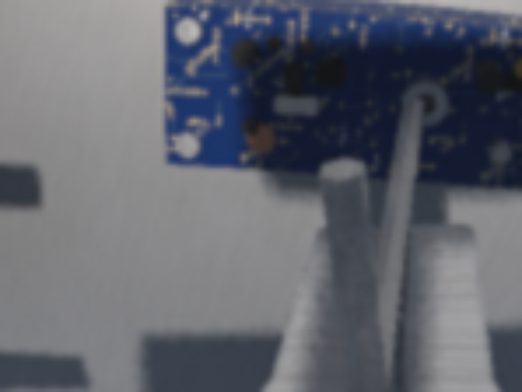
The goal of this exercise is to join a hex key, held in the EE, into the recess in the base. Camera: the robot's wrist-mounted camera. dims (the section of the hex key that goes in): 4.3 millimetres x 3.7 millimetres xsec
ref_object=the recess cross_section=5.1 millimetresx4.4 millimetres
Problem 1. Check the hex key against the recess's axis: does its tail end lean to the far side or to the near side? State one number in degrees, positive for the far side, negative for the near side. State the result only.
5

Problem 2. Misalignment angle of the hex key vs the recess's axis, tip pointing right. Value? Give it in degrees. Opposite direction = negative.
5

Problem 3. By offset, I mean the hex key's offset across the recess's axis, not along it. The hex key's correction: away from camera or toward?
Away from the camera.

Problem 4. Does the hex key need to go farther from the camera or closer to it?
Farther from the camera, by 3 mm.

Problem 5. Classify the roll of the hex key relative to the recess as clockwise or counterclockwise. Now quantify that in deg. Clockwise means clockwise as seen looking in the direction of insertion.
Hard to tell from this view: probably between 14 degrees clockwise and 27 degrees counterclockwise. I'd look again from closer, or from another side.
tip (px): (414, 107)
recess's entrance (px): (425, 104)
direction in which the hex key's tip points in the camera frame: [0.03, -0.57, 0.82]
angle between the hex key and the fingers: 9 degrees
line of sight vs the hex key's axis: 23 degrees
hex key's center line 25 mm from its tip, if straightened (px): (417, 152)
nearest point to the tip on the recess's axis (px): (427, 121)
